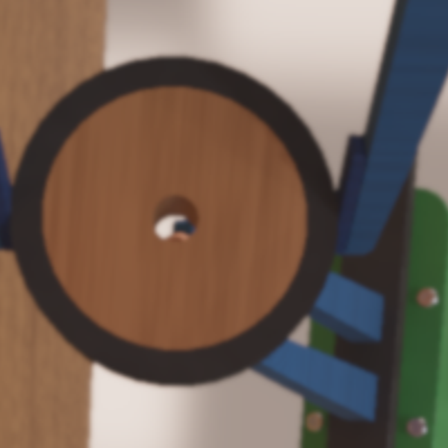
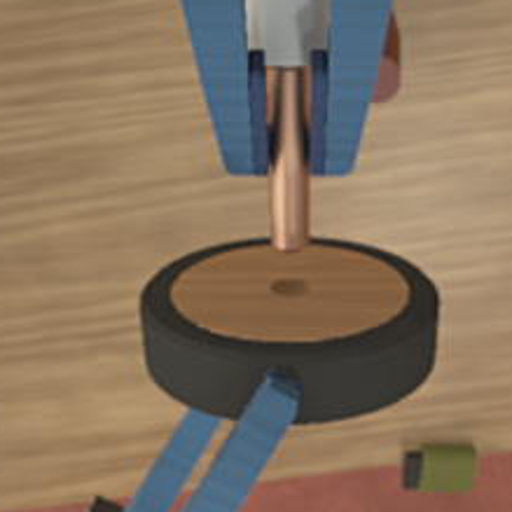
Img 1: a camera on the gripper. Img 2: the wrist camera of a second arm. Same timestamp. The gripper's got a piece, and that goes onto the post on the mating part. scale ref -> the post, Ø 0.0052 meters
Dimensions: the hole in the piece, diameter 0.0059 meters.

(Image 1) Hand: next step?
It's lined up and straight, so push it straight on.
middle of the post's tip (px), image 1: [177, 248]
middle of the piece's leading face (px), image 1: [175, 237]
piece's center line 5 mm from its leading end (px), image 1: [175, 228]
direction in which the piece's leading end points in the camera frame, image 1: [-0.05, 0.02, 1.00]
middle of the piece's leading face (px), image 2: [290, 287]
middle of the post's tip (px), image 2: [290, 248]
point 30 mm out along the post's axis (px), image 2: [293, 431]
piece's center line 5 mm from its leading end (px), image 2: [291, 319]
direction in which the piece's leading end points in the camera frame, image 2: [0.01, -0.87, -0.49]
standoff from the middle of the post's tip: 6 mm
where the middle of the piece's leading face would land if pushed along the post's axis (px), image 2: [290, 248]
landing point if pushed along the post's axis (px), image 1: [175, 248]
